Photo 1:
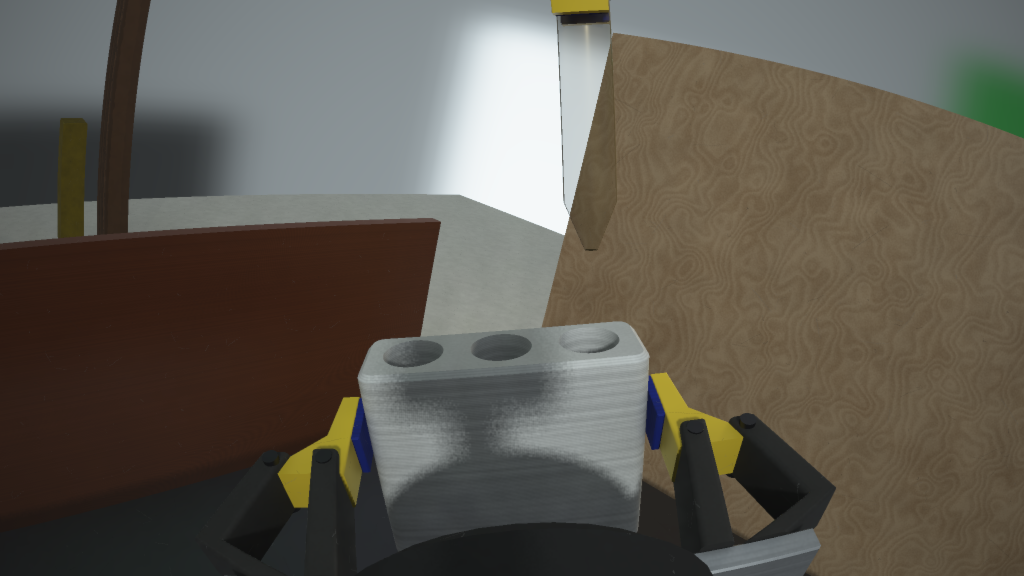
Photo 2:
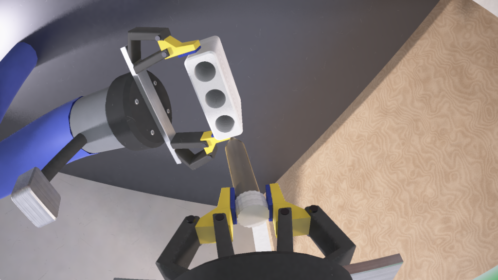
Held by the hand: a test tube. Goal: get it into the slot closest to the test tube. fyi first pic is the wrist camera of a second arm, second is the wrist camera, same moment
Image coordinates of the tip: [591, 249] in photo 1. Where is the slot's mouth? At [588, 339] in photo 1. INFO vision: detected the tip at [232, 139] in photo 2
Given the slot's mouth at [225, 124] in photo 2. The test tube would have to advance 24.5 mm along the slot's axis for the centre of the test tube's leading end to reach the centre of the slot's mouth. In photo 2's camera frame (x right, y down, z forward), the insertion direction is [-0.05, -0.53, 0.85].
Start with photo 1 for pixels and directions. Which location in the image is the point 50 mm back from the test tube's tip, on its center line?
[586, 69]

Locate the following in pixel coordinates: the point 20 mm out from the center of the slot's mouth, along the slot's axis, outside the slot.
[587, 272]

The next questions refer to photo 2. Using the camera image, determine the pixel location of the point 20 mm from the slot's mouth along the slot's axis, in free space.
[224, 136]

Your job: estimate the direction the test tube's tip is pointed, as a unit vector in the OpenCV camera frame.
[-0.19, -0.52, 0.83]

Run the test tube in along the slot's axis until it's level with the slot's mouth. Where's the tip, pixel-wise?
[232, 124]

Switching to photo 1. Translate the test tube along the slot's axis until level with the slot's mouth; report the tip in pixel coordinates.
[592, 330]

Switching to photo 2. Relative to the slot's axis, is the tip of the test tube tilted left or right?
Left

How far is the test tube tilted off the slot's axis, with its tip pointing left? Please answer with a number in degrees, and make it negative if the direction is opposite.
+7.8

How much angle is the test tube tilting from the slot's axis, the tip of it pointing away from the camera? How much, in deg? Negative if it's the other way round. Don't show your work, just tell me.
+0.8

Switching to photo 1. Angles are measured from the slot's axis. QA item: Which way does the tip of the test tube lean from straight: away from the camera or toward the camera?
The tip leans 7.8° toward the camera.

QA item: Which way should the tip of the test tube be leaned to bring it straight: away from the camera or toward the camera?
The tip should be leaned 7.8° away from the camera.

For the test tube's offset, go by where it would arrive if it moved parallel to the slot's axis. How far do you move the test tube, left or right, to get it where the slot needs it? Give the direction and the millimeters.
1.0 mm left

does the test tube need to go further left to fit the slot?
yes
